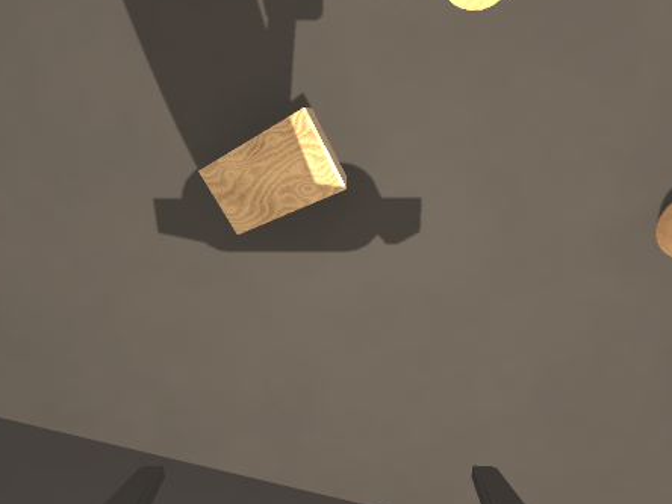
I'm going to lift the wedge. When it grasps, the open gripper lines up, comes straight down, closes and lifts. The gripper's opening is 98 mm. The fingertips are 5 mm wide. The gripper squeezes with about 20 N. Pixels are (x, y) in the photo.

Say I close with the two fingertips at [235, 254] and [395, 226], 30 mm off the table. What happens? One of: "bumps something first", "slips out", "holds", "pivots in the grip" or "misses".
misses
